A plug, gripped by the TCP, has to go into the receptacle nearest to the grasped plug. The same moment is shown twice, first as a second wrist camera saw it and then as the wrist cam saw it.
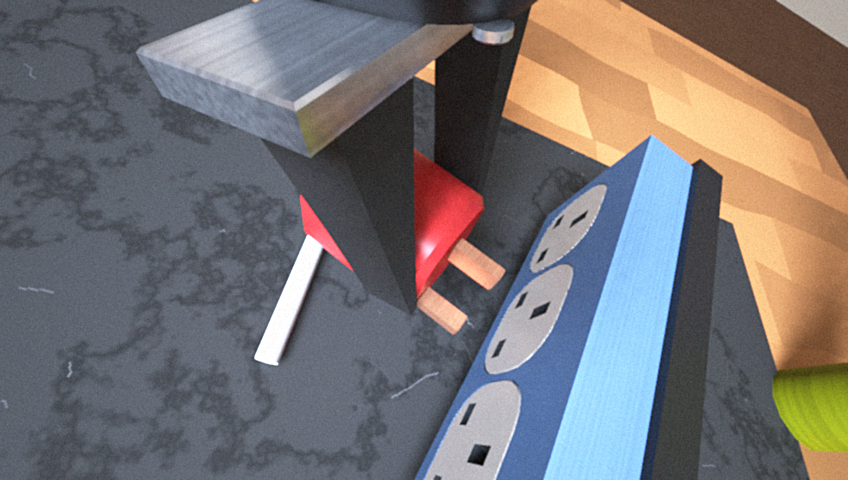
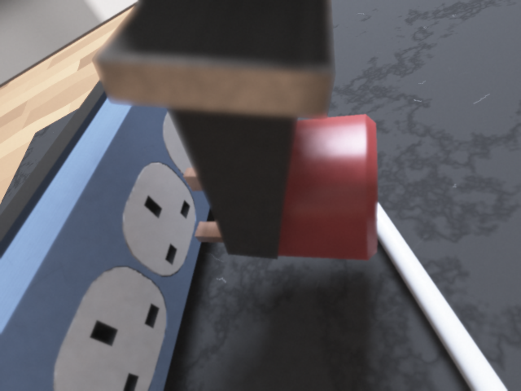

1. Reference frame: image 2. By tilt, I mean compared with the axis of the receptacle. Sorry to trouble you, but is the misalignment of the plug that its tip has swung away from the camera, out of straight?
No
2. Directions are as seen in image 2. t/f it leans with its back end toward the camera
false
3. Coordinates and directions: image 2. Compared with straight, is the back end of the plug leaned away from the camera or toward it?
Away from the camera
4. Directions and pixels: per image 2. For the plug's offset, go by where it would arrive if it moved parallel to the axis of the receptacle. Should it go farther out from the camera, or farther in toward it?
Farther out from the camera, 1.0 mm.
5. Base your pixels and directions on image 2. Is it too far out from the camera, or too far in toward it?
Too far in toward the camera, 1.0 mm.
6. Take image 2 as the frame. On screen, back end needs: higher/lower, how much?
Higher, 8.9°
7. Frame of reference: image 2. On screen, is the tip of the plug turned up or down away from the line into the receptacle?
up
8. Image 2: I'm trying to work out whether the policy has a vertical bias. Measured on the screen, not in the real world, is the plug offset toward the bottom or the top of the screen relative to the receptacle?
Top
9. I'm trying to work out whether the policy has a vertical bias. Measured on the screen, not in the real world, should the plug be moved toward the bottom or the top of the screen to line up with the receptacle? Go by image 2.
Bottom
